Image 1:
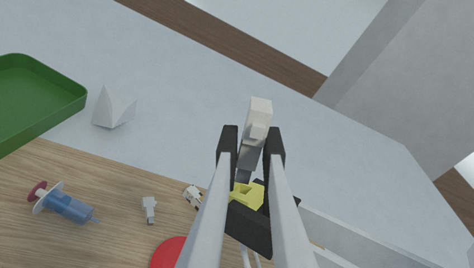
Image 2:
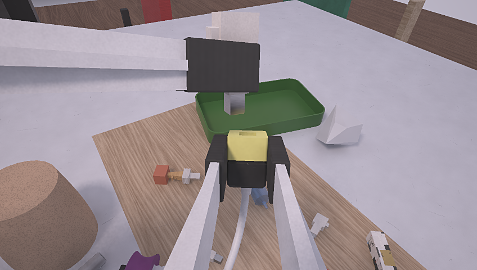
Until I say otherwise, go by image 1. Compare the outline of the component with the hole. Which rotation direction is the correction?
Clockwise

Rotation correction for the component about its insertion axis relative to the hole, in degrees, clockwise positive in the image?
+28

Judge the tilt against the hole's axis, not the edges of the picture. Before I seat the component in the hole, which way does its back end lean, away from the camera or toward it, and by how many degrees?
Toward the camera, by 6 degrees.

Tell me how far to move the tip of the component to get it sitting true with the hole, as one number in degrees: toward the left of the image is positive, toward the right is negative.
-11°

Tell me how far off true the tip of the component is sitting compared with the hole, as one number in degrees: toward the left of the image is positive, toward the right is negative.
11°

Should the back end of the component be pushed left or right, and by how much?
Left, 11°

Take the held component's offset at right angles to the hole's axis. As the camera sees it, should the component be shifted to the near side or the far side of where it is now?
the far side
